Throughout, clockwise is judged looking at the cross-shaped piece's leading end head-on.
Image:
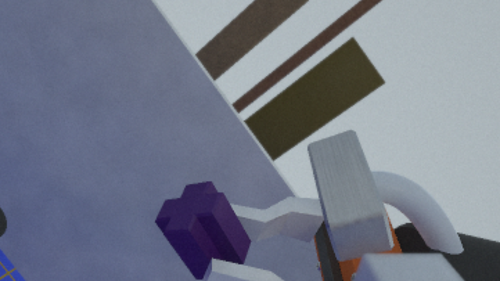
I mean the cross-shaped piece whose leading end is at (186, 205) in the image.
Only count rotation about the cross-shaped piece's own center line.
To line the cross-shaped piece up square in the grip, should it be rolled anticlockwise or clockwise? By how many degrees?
anticlockwise, 18°
